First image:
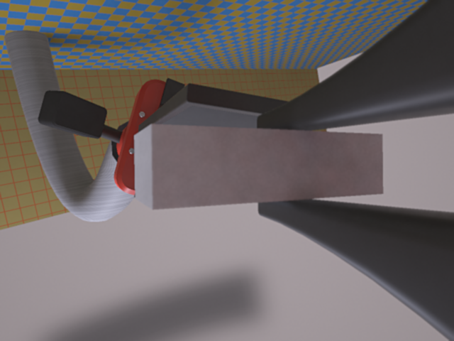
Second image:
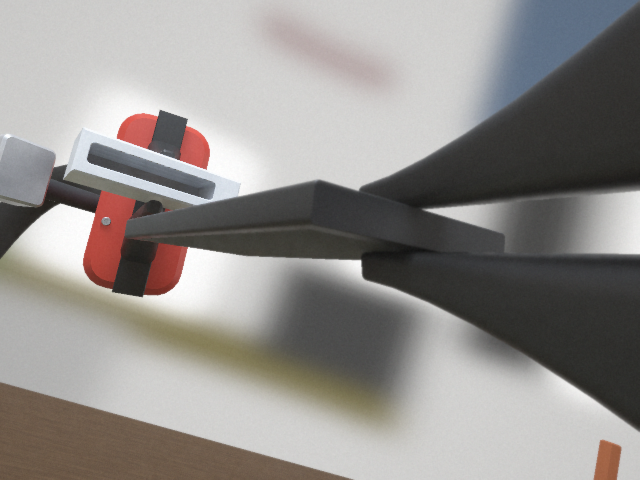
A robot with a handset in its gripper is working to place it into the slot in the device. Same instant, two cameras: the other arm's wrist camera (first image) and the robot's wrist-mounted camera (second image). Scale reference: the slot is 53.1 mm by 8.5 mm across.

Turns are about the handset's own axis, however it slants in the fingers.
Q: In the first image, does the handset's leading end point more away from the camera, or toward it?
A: Toward

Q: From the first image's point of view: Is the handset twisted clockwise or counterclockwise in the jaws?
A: Counterclockwise

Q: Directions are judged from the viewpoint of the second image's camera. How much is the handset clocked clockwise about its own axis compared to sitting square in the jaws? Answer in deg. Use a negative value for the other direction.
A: 11

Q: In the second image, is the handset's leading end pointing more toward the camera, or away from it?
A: Away
